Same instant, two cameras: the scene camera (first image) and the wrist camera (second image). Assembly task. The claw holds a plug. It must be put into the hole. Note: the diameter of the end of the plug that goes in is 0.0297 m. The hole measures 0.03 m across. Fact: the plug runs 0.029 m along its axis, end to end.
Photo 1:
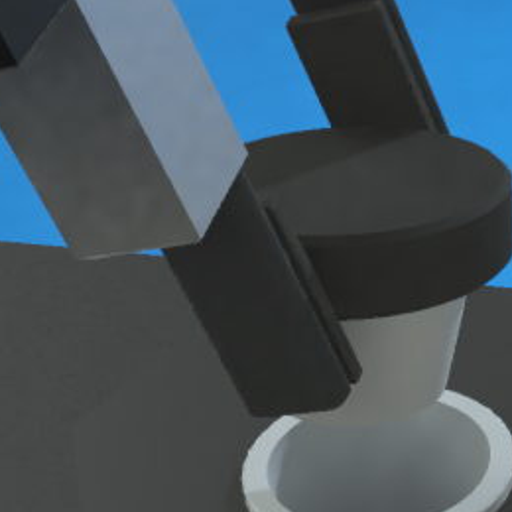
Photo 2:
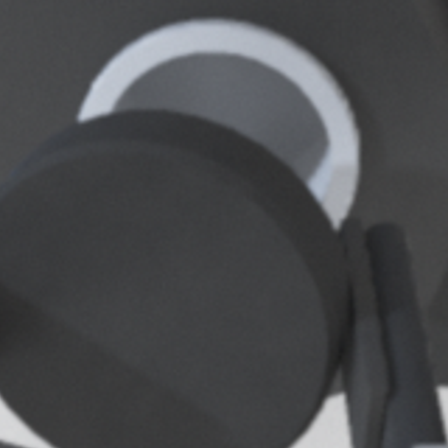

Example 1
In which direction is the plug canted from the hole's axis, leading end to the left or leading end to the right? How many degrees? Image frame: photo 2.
Right, 9 deg
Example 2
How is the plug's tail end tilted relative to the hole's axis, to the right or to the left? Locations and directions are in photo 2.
Left
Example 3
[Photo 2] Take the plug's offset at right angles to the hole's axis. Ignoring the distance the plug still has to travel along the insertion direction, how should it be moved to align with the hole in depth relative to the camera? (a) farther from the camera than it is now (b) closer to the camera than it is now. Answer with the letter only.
b
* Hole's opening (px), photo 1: (378, 459)
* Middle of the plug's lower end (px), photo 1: (357, 385)
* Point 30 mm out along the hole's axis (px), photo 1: (354, 266)
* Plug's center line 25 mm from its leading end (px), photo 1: (346, 205)
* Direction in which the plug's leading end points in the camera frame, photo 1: [0.03, 0.91, 0.42]
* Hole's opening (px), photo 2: (215, 161)
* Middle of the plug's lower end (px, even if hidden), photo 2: (206, 212)
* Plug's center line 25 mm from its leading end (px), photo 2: (150, 310)
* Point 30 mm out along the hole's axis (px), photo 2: (191, 271)
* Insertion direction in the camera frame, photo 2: [0.12, -0.42, 0.90]
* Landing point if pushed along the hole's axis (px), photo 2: (215, 172)
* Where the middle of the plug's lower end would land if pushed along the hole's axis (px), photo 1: (366, 458)
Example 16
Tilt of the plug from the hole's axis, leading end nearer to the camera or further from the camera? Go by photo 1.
Nearer
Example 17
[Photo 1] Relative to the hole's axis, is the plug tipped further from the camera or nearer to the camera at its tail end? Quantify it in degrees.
Further, 8 deg
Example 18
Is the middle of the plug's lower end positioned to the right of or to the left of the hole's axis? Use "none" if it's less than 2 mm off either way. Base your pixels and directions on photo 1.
none
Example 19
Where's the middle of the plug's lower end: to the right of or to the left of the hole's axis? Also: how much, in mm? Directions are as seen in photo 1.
Left, 1.5 mm
